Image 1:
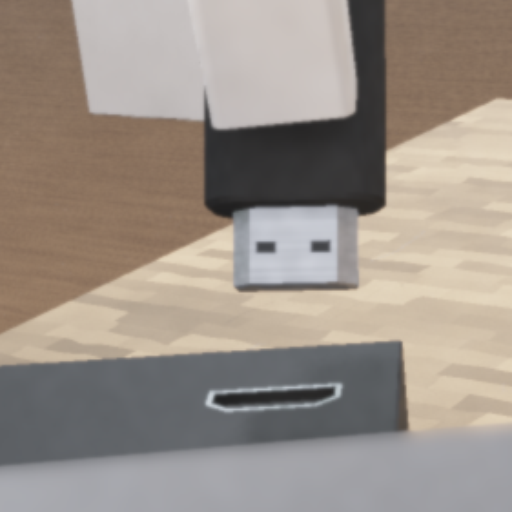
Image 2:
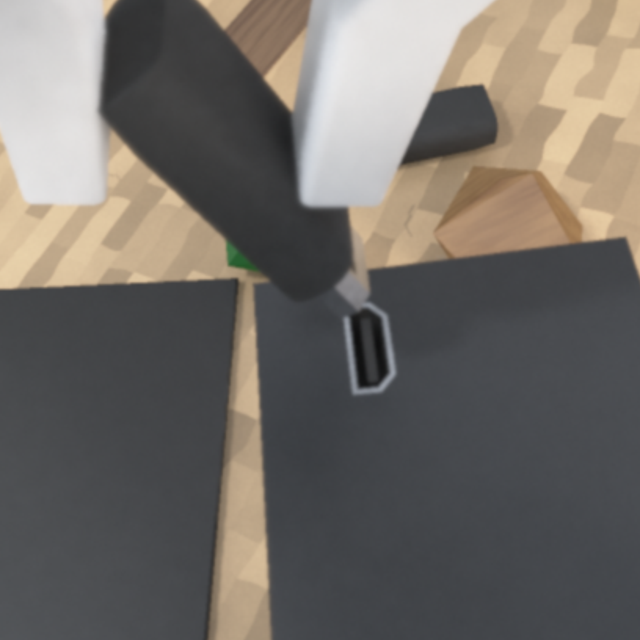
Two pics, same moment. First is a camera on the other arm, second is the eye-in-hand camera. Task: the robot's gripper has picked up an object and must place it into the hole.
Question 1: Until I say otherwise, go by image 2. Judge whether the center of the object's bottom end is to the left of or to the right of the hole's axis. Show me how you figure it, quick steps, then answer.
Bottom at (352, 273), hole at (369, 346)
Gap along the axis ≈ 12.5 mm
Pushed straight in, it lands at (353, 327)
Its miss has a component of 16.2 px to the left
Scale that way ≈ 6.95 px/mm
Offset = 16.2 / 6.95 = 2.3 mm
Final answer: left
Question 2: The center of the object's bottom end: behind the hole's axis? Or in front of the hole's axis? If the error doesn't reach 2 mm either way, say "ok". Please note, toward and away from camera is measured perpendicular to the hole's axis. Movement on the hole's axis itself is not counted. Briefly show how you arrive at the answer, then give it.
Image 2: bottom at (352, 273), hole at (369, 346)
Image 1: bottom at (295, 288), hole at (273, 398)
Let g be the gap along the axis, d the offset away from image 2's camera, and s the offset to the right in image 2
s ≈ -2.3 mm
In image 2 it looks 9.9 mm out along the axis: 0.56 g + 0.83 d + 0.01 s = 9.9
In image 1 it looks 12.1 mm out along the axis: 0.92 g - 0.09 d - 0.37 s = 12.1
Solving: g = 12.6 mm, d = 3.5 mm
Final answer: behind
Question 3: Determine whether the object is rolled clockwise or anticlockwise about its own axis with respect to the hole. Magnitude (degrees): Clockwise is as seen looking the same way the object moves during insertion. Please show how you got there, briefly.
Across its bottom, its midline runs from (337, 280) to (367, 266)
Matched to the hole, that would run from (337, 280) to (367, 266)
So it's rolled about 0°
Final answer: 0°
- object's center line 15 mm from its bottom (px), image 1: (295, 157)
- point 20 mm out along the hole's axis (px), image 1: (253, 232)
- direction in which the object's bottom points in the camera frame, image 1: [0.00, 1.00, -0.04]
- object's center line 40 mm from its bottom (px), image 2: (157, 66)
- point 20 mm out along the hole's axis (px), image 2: (370, 256)
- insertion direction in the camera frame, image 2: [0.21, 0.46, 0.86]
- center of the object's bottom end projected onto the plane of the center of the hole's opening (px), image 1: (306, 389)
